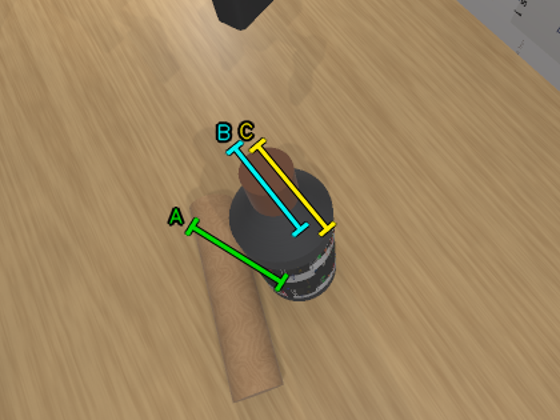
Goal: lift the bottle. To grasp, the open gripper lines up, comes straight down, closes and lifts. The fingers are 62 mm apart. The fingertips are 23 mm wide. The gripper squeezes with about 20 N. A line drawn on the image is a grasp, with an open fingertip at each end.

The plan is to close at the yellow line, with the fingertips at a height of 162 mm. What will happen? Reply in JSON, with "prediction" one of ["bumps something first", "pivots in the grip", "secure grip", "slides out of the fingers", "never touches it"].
{"prediction": "secure grip"}
